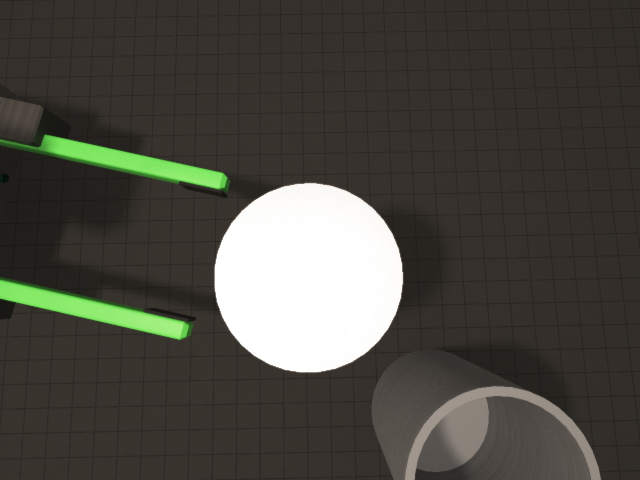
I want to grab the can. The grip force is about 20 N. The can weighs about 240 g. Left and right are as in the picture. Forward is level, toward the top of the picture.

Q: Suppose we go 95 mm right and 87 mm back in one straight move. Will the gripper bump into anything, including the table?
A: Yes.
